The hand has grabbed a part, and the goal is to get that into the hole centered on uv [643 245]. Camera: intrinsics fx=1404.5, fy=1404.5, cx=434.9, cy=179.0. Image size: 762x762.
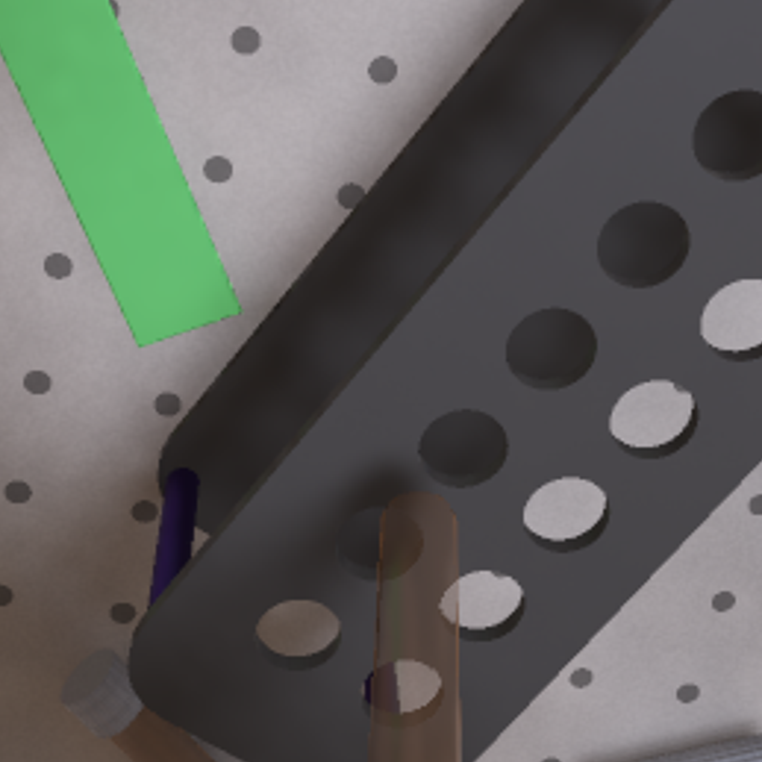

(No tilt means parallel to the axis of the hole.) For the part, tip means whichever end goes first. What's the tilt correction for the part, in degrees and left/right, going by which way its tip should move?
8° left
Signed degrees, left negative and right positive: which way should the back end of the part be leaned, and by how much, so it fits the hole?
+8°
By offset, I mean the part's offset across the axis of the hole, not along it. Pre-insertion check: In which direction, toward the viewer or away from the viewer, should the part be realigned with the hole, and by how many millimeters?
Toward the viewer, 19 mm
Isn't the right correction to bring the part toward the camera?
Yes
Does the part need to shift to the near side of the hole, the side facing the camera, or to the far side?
near
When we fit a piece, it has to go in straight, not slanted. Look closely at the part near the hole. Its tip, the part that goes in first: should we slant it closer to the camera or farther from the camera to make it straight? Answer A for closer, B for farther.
B
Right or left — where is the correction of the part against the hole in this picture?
Right
